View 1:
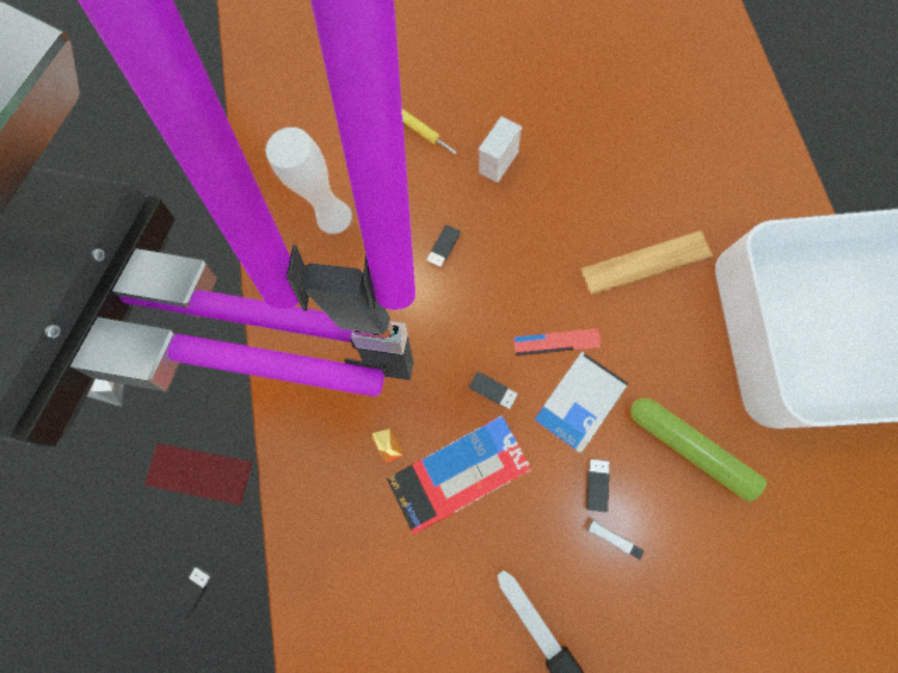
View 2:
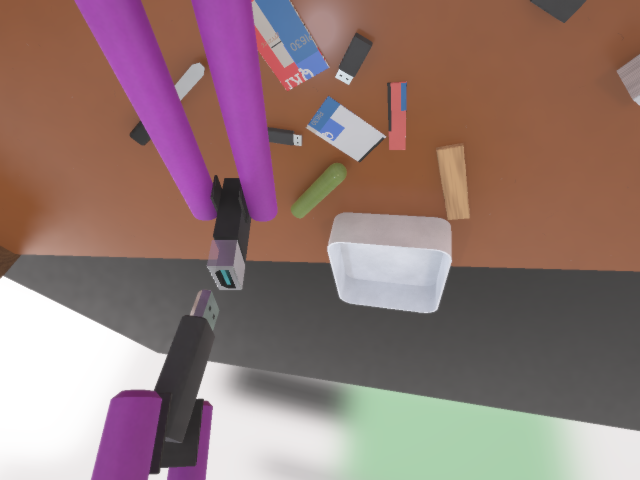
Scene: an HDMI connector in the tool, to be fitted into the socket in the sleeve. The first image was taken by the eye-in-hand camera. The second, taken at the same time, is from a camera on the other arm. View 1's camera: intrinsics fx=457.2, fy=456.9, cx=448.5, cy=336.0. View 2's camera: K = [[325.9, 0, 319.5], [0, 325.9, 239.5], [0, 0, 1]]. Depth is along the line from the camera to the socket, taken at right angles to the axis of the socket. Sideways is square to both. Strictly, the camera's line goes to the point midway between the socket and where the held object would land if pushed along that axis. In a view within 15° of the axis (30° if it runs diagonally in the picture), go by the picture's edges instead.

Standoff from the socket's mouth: 7 mm
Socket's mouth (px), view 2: [225, 279]
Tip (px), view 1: [371, 331]
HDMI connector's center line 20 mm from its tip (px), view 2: [187, 363]
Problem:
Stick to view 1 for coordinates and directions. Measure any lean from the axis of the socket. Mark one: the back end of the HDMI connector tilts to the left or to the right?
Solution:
left
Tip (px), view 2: [208, 299]
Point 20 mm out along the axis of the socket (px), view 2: [215, 340]
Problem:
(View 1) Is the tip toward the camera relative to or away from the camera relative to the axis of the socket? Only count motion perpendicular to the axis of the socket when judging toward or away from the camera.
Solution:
Toward
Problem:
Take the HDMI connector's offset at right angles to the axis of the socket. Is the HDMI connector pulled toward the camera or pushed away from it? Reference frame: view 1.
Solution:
pulled
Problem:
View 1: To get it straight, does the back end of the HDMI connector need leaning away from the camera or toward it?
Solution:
Away from the camera
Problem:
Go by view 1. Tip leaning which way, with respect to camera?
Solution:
Away from the camera.
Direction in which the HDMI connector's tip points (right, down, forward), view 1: [0.11, 0.33, 0.94]
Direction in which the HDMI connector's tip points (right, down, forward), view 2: [0.10, -0.79, 0.60]
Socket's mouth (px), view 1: [377, 329]
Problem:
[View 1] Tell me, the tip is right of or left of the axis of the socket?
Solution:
Left
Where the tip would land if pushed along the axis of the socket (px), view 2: [212, 279]
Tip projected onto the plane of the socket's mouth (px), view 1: [375, 340]
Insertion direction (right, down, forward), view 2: [-0.01, -0.84, 0.54]
